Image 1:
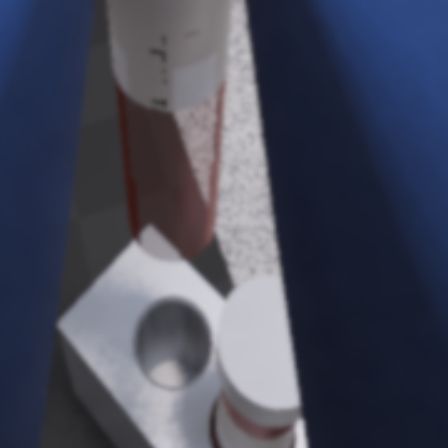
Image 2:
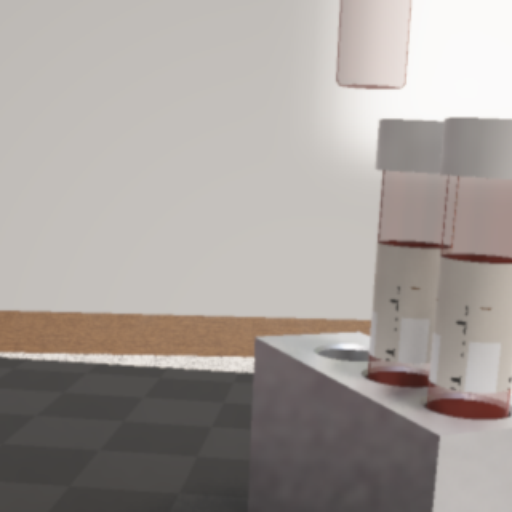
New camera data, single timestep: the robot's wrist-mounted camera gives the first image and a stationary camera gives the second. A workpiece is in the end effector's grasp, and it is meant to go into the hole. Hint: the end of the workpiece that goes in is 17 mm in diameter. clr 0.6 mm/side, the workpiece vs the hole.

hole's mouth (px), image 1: (172, 340)
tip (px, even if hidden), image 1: (172, 216)
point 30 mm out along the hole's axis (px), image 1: (172, 291)
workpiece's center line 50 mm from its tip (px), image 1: (170, 63)
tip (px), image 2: (370, 87)
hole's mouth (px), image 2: (352, 352)
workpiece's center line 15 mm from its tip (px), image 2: (374, 20)
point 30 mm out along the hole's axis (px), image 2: (360, 236)
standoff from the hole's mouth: 65.8 mm
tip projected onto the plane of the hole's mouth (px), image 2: (352, 352)
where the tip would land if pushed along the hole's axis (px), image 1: (173, 340)
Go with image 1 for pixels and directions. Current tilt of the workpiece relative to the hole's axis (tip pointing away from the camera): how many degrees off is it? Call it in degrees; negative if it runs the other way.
0
